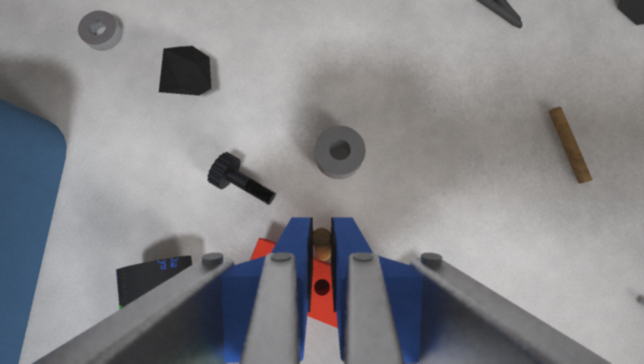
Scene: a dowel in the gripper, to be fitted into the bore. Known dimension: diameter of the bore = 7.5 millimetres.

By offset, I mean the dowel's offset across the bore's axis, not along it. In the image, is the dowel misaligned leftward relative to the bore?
No
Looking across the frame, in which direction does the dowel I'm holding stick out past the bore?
To the right.
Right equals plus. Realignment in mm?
-1 mm
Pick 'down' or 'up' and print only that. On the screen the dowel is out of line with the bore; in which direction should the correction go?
down
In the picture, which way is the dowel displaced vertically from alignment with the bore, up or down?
Up
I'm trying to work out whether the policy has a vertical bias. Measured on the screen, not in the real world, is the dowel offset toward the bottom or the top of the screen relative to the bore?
Top
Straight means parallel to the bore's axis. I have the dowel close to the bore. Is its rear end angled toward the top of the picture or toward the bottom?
Top
